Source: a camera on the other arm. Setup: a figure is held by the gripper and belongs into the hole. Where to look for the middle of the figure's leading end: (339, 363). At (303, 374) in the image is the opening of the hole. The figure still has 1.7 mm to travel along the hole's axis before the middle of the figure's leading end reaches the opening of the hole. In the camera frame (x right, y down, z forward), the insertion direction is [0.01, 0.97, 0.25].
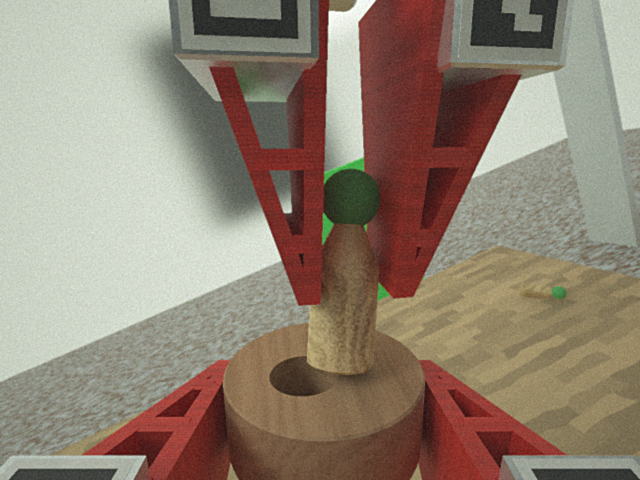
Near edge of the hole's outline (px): (302, 396)
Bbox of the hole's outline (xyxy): [269, 356, 338, 396]
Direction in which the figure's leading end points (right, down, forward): [-0.06, 1.00, 0.01]
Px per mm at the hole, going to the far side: 2.9
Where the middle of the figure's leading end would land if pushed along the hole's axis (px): (339, 370)
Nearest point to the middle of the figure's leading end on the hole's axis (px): (303, 367)
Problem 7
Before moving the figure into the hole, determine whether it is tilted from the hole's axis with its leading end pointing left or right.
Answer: Left
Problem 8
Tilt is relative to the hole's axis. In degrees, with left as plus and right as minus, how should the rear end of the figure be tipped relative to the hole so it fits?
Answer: +4.3°
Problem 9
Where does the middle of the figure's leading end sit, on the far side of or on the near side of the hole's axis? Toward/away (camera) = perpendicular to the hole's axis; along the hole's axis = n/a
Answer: Far side
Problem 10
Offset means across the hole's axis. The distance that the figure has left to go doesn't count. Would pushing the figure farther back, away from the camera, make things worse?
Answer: Yes
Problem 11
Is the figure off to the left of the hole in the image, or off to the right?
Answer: It's off to the right.
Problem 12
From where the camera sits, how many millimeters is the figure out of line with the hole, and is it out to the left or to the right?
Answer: 7 mm, to the right
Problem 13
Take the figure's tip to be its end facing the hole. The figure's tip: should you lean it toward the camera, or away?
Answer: away
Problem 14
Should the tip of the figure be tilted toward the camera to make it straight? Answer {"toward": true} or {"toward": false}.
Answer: {"toward": false}
